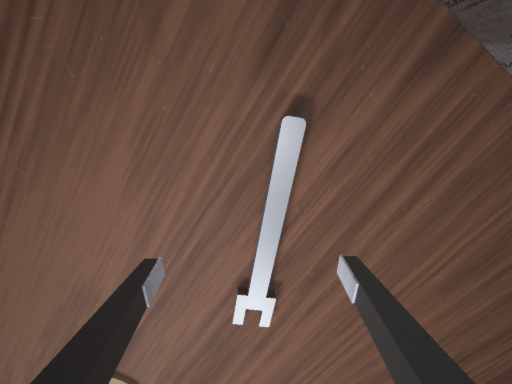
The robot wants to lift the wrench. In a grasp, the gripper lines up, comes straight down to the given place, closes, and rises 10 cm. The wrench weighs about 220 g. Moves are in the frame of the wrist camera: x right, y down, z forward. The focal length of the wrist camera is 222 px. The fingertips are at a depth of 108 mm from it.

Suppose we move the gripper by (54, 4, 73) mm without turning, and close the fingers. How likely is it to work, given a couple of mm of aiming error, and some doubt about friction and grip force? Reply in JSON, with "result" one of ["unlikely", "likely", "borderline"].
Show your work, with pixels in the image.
Open fingertips: (267, 241) and (370, 239)
Their height above the table: 0 mm
Way in: a finger hits the wrench at (267, 241).
Answer: {"result": "unlikely"}
